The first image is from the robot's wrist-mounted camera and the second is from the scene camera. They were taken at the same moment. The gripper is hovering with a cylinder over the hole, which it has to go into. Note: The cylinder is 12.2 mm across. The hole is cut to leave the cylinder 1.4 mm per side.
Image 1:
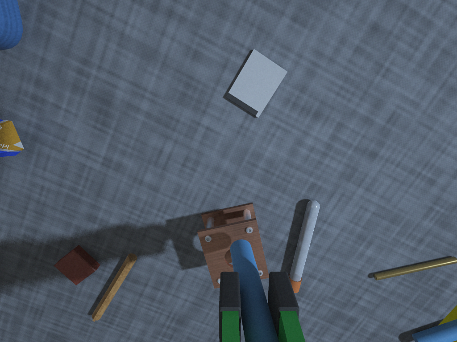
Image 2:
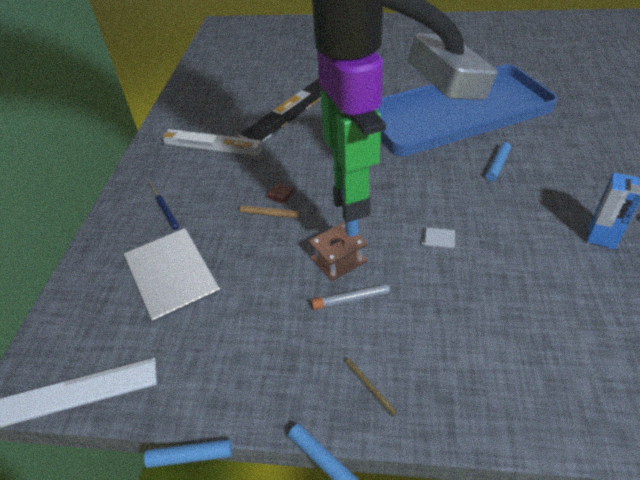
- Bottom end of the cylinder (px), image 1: [240, 248]
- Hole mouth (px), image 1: [236, 257]
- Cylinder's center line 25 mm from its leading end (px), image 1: [248, 281]
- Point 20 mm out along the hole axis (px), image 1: [237, 279]
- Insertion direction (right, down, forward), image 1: [0.00, -0.28, 0.96]
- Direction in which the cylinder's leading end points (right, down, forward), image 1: [-0.10, -0.35, 0.93]
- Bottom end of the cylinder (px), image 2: [351, 231]
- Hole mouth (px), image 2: [336, 243]
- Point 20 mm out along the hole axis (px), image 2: [336, 228]
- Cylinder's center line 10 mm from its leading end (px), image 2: [351, 224]
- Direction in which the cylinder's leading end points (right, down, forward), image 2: [0.09, 0.60, 0.79]
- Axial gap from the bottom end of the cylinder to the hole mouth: 12 mm
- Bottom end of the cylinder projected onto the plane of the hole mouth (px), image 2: [352, 240]
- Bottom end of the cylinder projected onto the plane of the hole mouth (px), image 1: [239, 237]
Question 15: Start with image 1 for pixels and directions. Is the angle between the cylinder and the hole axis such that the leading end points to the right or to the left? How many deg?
5 deg left
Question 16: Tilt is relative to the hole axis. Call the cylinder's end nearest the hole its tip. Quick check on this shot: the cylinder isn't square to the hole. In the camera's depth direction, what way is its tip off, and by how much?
Toward the camera, 4°
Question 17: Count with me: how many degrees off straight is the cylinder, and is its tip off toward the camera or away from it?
4 degrees, toward the camera.
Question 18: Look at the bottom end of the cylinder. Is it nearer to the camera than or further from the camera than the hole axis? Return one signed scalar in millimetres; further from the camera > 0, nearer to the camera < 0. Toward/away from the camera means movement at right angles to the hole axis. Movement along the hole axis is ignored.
-15
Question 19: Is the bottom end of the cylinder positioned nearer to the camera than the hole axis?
Yes
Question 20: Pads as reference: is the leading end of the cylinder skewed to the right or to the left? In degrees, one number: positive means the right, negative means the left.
-6
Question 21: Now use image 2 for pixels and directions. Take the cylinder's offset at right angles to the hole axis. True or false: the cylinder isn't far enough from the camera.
False
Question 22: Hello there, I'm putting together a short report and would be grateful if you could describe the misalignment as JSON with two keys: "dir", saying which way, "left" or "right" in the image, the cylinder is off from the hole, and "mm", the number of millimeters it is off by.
{"dir": "right", "mm": 15}
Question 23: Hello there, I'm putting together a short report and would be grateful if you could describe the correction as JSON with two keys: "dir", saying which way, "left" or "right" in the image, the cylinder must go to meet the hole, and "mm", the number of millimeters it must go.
{"dir": "left", "mm": 15}
